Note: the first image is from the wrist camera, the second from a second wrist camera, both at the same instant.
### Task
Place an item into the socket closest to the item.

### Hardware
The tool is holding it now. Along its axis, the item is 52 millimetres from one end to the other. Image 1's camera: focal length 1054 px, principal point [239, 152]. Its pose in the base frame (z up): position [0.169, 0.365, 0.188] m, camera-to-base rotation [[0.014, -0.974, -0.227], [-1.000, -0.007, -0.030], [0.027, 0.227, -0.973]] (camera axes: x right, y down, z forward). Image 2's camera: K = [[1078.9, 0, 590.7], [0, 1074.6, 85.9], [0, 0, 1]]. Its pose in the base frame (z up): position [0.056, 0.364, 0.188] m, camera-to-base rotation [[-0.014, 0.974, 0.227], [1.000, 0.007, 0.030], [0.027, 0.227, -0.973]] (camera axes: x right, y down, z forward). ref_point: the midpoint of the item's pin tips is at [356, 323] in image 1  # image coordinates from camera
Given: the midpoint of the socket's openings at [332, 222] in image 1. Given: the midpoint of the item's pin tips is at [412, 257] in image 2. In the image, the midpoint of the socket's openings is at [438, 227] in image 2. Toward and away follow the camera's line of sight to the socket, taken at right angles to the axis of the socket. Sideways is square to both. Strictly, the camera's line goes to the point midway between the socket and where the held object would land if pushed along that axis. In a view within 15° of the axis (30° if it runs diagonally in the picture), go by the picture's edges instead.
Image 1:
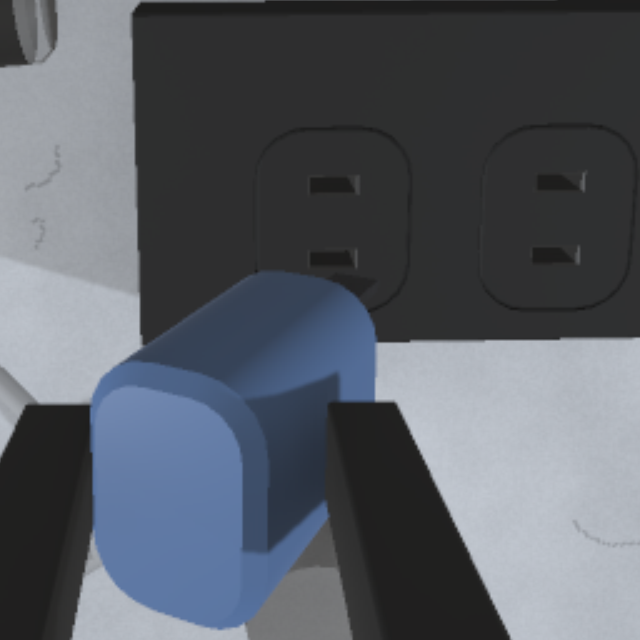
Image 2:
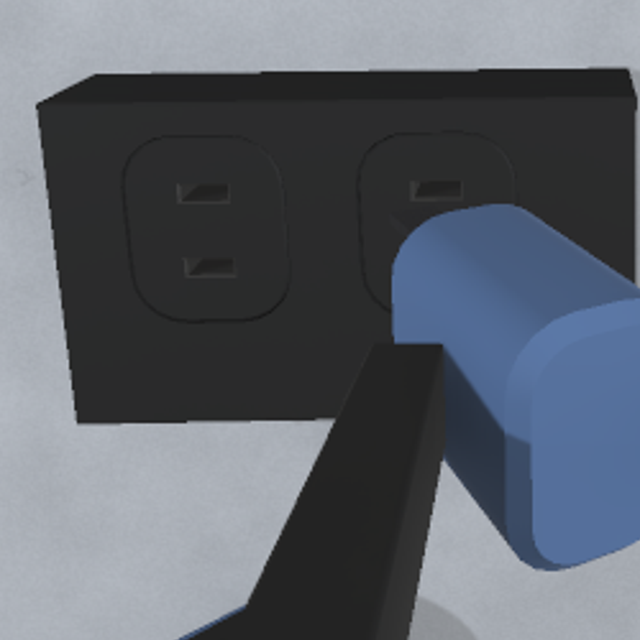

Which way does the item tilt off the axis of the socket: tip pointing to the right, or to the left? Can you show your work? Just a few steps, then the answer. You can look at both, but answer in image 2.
Tip at [412, 257]
50 mm back along its center line: [596, 433]
If it were straight, that would be at [338, 467]
The difference has a component of 238.4 px to the right
At about 10.64 px/mm, that's 238.4 / 10.64 = 22.4 mm
Its rear end leans asin(22.4 / 50) = 27° that way, so its tip points to the left
Answer: left

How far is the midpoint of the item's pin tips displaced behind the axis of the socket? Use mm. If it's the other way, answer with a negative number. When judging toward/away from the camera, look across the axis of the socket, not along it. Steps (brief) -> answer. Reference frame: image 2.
Image 2: tip at [412, 257], socket at [438, 227]
Image 1: tip at [356, 323], socket at [332, 222]
Let g be the gap along the axis, d the offset away from image 2's camera, and s the offset to the right in image 2
s ≈ -2.2 mm
In image 2 it looks 4.8 mm out along the axis: 0.37 g + 0.93 d + 0.02 s = 4.8
In image 1 it looks 14.3 mm out along the axis: 0.31 g - 0.72 d - 0.62 s = 14.3
Solving: g = 28.0 mm, d = -5.9 mm
Answer: -5.9

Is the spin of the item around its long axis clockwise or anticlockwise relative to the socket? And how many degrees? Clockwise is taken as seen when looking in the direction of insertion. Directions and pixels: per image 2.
1° clockwise
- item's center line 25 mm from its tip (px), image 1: [282, 394]
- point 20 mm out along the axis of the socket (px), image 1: [348, 262]
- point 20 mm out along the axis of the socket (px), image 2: [423, 276]
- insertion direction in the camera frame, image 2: [-0.03, -0.23, 0.97]
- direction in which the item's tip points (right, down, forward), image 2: [-0.49, -0.21, 0.84]
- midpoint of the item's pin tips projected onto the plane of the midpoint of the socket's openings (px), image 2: [435, 191]
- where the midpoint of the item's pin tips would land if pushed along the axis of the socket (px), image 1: [333, 258]
